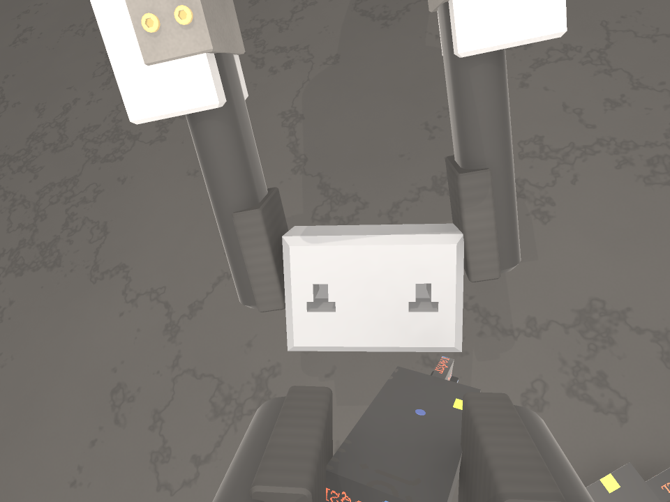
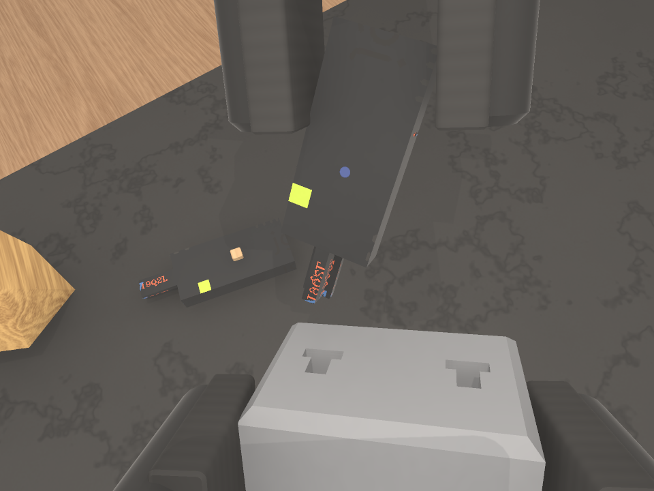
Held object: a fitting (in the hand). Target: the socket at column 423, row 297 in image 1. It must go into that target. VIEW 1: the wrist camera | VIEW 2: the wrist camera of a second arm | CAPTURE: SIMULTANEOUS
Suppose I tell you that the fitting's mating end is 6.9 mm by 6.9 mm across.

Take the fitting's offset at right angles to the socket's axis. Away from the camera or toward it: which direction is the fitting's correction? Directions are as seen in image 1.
Toward the camera.
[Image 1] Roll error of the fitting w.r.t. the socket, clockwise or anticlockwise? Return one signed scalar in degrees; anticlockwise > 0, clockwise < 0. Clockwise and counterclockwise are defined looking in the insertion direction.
-8
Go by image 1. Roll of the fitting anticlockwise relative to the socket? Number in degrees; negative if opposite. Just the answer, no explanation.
-8
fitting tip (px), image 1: x=446, y=369
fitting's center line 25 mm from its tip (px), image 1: x=424, y=415
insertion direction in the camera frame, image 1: [0.09, -0.19, 0.98]
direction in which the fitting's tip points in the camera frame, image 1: [0.40, -0.19, 0.90]
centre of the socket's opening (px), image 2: x=320, y=361
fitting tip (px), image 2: x=313, y=295
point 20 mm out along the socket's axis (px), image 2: x=313, y=265
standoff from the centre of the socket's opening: 4.7 mm
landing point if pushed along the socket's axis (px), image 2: x=314, y=314
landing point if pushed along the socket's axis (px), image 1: x=444, y=361
